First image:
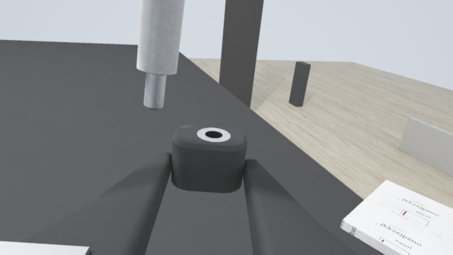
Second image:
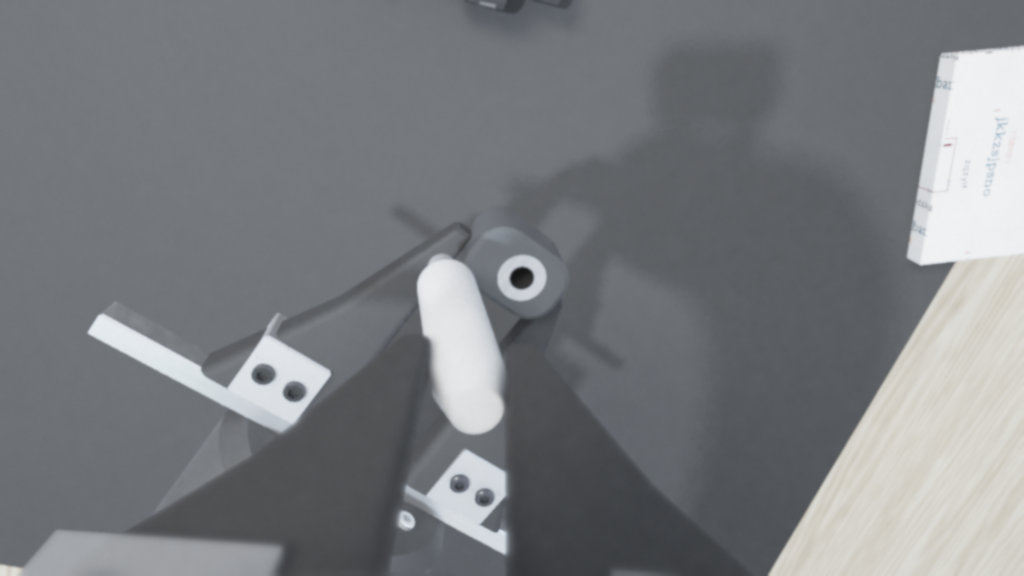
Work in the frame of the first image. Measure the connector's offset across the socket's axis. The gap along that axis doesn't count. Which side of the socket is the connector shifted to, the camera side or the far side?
The camera side, 3.4 mm.

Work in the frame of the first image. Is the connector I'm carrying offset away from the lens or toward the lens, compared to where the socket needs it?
It's offset toward the lens.

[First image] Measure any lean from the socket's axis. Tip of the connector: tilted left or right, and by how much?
Left by 5°

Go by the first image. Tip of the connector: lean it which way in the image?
Right

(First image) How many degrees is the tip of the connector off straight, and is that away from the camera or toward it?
2°, toward the camera

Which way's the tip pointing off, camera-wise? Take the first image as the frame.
Toward the camera.

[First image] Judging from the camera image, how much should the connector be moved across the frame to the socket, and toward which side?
18.5 mm toward the right
